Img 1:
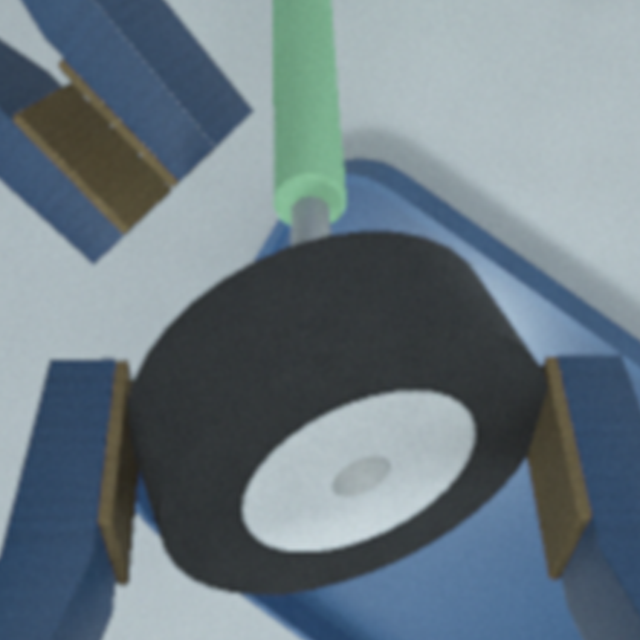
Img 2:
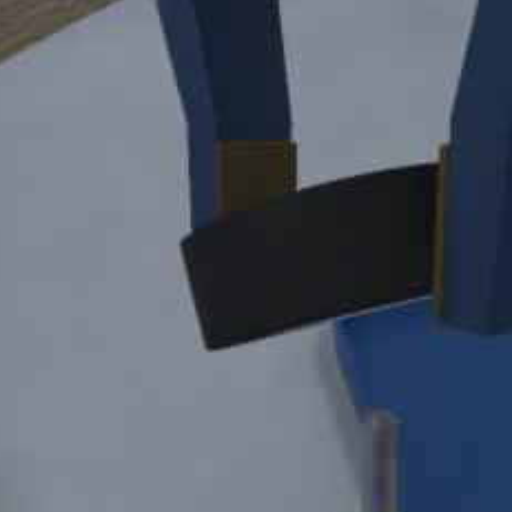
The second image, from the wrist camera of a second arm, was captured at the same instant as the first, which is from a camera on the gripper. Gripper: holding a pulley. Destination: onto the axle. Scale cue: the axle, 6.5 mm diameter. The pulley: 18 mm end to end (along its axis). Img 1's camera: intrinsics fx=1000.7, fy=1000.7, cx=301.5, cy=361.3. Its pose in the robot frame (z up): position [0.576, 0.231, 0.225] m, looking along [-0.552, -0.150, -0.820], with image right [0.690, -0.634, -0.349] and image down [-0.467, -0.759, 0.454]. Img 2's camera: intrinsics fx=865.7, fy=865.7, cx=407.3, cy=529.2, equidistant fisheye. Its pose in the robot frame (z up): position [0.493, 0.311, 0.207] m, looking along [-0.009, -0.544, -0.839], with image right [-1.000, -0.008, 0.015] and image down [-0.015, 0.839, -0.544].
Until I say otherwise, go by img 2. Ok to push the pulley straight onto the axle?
Not yet. Swing the pulley's tail end 14° right and 13° closer to the camera, pivoting on its leading end. Shift the pulley 2.3 mm right and 2.8 mm farther from the camera. Then guide it straight on.

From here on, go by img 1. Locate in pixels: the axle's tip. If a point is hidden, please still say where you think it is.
(313, 297)

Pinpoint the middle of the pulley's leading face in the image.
(313, 377)

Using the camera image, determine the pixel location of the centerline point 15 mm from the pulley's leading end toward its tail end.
(353, 459)

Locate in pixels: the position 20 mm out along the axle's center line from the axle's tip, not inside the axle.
(317, 401)

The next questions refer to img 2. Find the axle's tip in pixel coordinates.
(379, 412)

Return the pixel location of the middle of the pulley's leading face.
(366, 311)

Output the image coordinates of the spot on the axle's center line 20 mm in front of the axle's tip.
(380, 299)

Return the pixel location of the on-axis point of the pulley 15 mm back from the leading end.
(344, 223)

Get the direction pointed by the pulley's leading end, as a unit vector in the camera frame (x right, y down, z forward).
[0.23, 0.94, 0.24]

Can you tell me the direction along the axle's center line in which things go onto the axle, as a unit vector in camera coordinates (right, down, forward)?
[-0.02, 0.89, 0.45]

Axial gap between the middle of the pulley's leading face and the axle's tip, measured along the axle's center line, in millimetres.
18.4 mm

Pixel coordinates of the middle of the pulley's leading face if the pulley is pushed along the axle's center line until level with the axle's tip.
(366, 418)

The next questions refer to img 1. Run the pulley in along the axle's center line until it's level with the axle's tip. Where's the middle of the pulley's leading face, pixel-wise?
(309, 281)
